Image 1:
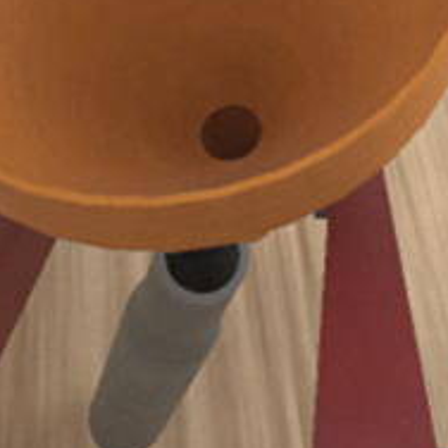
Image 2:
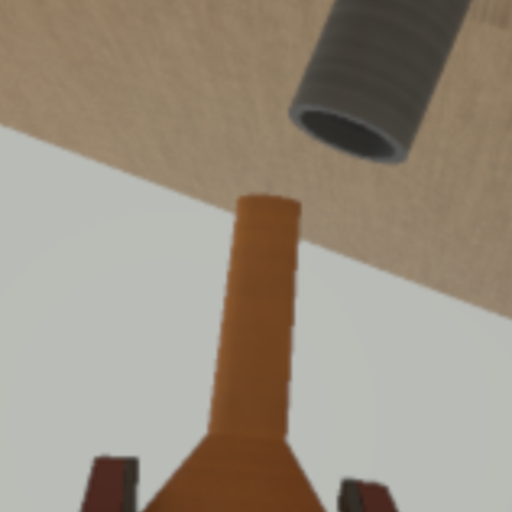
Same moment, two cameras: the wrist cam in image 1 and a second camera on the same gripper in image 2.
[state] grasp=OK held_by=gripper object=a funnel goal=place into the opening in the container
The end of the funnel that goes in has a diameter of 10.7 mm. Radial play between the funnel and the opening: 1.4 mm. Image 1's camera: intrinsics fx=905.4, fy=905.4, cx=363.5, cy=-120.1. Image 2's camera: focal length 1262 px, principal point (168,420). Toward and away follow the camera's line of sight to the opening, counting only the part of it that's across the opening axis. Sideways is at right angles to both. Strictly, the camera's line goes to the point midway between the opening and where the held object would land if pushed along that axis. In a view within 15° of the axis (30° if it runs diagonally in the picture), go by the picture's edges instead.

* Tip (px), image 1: (250,218)
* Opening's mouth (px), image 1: (203,254)
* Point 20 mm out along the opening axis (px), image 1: (224,209)
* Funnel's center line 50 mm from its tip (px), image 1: (216,64)
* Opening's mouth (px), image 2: (347,135)
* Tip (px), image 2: (269,201)
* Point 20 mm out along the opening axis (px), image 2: (288,276)
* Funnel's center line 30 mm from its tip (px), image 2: (247,428)
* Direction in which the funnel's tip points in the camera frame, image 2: [0.10, -1.00, 0.03]
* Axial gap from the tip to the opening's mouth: 11 mm
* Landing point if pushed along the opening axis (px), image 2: (302,122)
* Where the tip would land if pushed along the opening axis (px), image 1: (237,244)
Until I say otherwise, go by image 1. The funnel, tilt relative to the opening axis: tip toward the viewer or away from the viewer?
Away
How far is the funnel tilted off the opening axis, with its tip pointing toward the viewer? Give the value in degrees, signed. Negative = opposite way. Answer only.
-7
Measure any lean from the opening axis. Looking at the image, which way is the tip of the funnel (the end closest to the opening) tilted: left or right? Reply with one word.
right
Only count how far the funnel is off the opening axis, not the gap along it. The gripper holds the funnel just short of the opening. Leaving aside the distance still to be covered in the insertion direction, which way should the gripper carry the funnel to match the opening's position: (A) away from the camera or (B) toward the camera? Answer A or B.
B
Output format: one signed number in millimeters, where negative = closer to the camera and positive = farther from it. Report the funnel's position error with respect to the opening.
5
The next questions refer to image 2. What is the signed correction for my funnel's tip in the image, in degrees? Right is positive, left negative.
17°
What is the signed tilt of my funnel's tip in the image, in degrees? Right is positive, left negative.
-17°
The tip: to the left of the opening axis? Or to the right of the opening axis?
Left
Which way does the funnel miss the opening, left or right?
left
